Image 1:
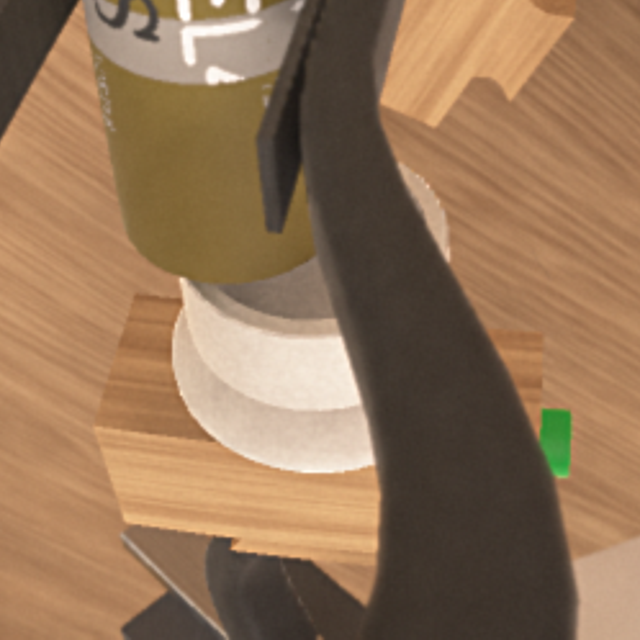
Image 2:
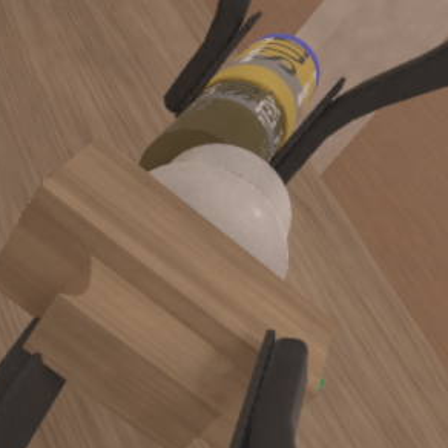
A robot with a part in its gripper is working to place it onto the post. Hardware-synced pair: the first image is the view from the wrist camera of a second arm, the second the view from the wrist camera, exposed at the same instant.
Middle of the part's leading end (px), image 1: (311, 230)
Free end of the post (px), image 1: (234, 200)
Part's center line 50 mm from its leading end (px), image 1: (334, 496)
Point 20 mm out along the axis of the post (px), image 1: (251, 331)
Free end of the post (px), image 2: (191, 184)
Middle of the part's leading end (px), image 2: (222, 209)
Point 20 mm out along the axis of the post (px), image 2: (161, 224)
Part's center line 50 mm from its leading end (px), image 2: (136, 350)
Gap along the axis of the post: 2.4 mm
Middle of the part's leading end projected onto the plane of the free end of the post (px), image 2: (224, 205)
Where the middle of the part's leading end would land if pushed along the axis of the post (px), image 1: (309, 213)

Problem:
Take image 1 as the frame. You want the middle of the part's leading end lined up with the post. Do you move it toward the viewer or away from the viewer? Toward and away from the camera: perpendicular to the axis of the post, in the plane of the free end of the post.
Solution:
Away

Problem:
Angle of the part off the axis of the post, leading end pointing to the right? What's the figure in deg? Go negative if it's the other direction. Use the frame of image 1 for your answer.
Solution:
+0.2

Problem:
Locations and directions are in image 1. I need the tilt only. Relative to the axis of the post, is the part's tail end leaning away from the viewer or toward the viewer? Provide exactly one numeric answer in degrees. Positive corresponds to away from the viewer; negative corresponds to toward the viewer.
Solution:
+1.6

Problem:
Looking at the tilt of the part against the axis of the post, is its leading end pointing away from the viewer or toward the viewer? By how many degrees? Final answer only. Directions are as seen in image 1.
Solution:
Toward, 1.6°

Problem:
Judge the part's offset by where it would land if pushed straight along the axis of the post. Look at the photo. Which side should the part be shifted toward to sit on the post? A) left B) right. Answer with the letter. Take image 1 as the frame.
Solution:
A

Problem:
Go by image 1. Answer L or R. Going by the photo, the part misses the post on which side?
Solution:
R

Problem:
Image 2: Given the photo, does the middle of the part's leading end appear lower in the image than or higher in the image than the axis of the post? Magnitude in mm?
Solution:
Lower, 4.7 mm

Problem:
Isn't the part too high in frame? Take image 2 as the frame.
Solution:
No
